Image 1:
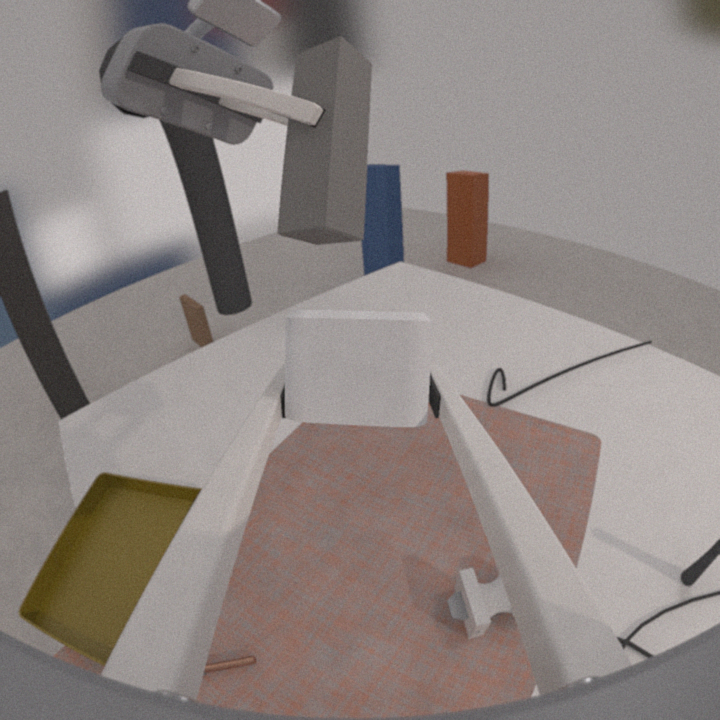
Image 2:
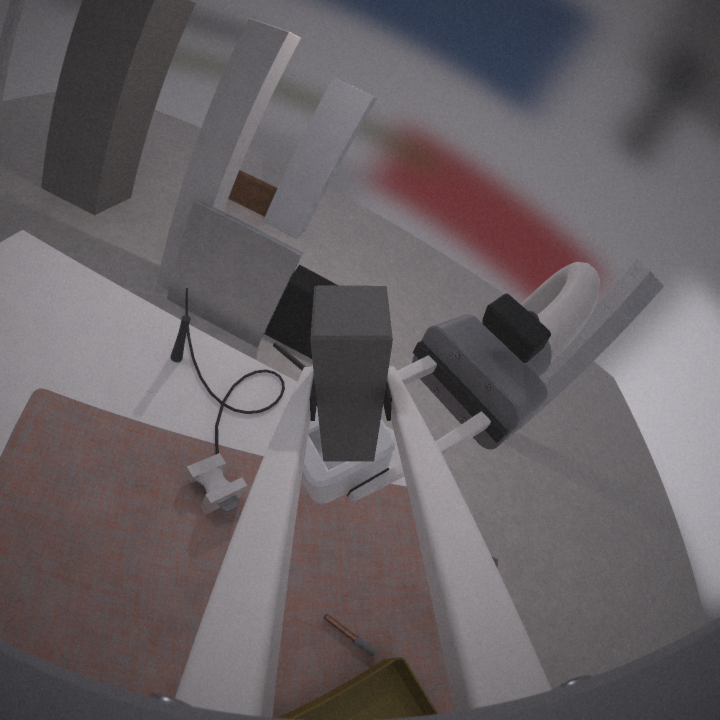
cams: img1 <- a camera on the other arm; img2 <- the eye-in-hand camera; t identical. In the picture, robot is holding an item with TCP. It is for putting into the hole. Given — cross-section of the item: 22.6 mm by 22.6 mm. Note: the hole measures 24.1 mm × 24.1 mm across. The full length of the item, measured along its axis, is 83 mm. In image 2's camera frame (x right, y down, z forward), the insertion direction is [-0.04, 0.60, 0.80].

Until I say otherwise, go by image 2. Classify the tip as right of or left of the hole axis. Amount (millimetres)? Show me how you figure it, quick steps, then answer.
Tip at (348, 440), hole at (337, 441)
Gap along the axis ≈ 27.2 mm
Pushed straight in, it lands at (346, 462)
Its miss has a component of 9.9 px right
Scale that way ≈ 1.89 px/mm
Offset = 9.9 / 1.89 = 5.2 mm
Answer: Right, 5.2 mm
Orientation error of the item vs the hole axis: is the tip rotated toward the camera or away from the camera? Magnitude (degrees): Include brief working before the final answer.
If it were straight, the item would be seen about 26° from end-on
It's seen about 27° from end-on
Its back end leans 27 - 26 = 1° away from the camera, so its tip points toward the camera
Answer: Toward, 1°
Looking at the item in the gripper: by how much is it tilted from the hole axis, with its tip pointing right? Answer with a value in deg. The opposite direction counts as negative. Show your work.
Tip at (348, 440)
50 mm back along its center line: (349, 375)
If it were straight, that would be at (352, 378)
The difference has a component of 2.8 px left
At about 2.83 px/mm, that's 2.8 / 2.83 = 1.0 mm
Its back end leans asin(1.0 / 50) = 1° that way, so its tip points right
Answer: 1
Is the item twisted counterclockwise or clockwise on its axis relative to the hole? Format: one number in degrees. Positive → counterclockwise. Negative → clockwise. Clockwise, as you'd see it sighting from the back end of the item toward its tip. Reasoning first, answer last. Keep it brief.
Across its tip, its midline runs from (325, 440) to (371, 439)
Matched to the hole, that would run from (328, 449) to (367, 430)
So it's rolled about 29° clockwise
Answer: -29
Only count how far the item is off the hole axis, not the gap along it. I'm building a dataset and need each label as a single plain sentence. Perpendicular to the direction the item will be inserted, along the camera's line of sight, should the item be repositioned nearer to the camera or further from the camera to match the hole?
It should be repositioned further from the camera.
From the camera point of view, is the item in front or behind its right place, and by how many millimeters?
In front, 12.3 mm
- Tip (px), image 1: (320, 238)
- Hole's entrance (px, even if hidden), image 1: (354, 312)
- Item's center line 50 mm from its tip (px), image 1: (329, 118)
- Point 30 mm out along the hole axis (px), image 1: (356, 229)
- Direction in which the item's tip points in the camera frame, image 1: [-0.05, 0.99, 0.11]
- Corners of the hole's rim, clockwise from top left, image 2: (307, 432), (346, 414), (368, 449), (328, 469)
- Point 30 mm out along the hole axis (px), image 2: (338, 413)
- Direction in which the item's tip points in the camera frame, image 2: [-0.02, 0.62, 0.79]
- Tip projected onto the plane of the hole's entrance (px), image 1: (318, 311)
